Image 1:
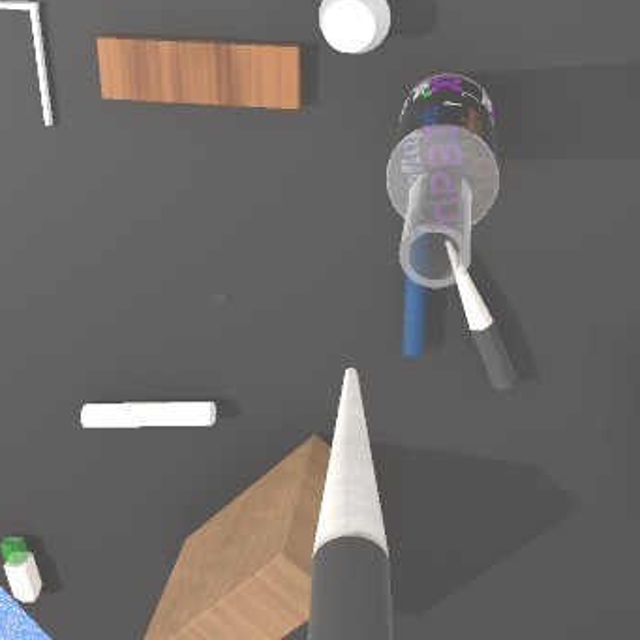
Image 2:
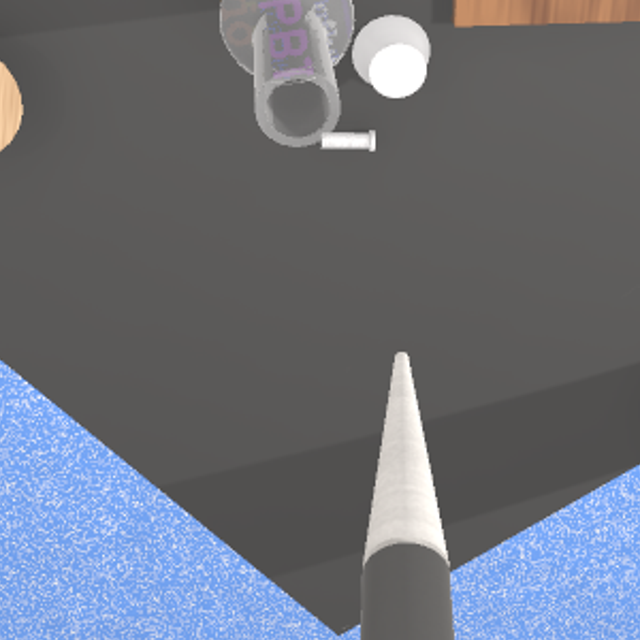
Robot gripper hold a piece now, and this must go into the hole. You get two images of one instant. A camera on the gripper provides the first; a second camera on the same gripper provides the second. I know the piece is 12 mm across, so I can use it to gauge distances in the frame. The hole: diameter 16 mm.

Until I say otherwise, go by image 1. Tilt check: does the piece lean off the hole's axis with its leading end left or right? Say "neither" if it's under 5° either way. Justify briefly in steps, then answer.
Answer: Leading end at (351, 372)
50 mm back along its center line: (350, 572)
If it were straight, that would be at (307, 557)
The difference has a component of 44.7 px right
At about 6.55 px/mm, that's 44.7 / 6.55 = 6.8 mm
Its rear end leans asin(6.8 / 50) = 8° that way, so its leading end points left
Final answer: left
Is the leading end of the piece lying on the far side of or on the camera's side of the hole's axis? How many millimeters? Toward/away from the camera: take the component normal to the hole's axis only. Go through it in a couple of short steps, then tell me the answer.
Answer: Image 1: leading end at (351, 372), hole at (434, 256)
Image 2: leading end at (401, 357), hole at (298, 108)
Let g be the gap along the axis, d the offset away from image 1's camera, and s the offset to the right in image 1
s ≈ -15.6 mm
In image 1 it looks 25.7 mm out along the axis: 0.44 g + 0.9 d + 0.06 s = 25.7
In image 2 it looks 47.0 mm out along the axis: 0.42 g - 0.89 d - 0.16 s = 47.0
Solving: g = 82.8 mm, d = -10.9 mm
Final answer: camera's side, 10.9 mm
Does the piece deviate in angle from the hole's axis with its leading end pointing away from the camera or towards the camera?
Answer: towards
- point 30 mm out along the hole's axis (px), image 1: (429, 305)
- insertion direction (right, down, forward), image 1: [0.13, -0.37, 0.92]
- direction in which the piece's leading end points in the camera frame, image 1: [0.00, -0.42, 0.91]
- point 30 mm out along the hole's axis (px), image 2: (304, 165)
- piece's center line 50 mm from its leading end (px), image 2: (406, 584)
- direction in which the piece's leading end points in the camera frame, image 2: [0.00, -0.42, 0.91]
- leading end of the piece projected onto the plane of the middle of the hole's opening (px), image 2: (355, 149)
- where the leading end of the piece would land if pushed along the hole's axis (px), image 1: (388, 215)
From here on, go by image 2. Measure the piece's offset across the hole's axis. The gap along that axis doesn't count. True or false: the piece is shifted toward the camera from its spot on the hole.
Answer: False
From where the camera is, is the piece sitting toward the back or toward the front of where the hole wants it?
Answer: back
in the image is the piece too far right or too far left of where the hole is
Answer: too far right
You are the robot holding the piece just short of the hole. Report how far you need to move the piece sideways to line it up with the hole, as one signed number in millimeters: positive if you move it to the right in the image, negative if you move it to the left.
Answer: -12.6 mm
